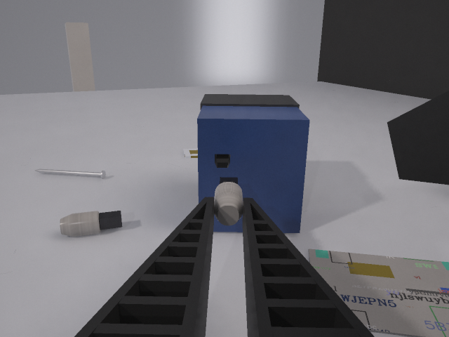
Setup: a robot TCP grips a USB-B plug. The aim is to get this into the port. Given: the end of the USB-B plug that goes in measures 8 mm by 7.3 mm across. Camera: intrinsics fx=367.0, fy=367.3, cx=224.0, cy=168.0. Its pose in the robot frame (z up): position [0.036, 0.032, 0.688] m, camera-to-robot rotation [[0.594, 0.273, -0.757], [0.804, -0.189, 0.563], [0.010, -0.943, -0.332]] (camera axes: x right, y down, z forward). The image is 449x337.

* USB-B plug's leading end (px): (228, 184)
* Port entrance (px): (222, 161)
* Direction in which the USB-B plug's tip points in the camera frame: [0.02, -0.33, 0.94]
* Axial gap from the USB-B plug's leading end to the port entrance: 26 mm
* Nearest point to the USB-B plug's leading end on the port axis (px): (221, 178)
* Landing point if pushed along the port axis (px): (228, 165)
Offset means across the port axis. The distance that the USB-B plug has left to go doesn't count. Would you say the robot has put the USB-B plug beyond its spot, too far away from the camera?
Yes
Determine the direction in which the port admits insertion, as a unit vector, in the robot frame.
[-0.79, 0.61, 0.00]
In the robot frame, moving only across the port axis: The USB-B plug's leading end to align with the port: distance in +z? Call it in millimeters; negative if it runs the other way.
3
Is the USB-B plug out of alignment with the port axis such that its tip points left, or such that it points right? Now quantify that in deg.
0°
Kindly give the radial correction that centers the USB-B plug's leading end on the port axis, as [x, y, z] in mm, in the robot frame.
[-2.1, -2.8, 2.7]
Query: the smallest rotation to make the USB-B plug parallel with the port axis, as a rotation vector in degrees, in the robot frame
[0, 0, 0]
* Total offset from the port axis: 4 mm
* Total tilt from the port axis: 0°
